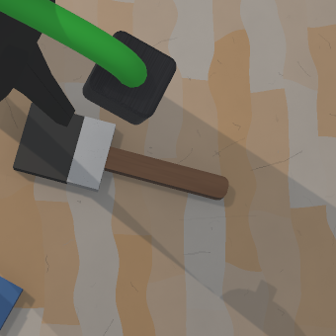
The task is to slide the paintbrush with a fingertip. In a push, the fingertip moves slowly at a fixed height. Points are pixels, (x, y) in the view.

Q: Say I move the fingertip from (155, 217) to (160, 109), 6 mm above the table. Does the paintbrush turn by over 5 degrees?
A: Yes
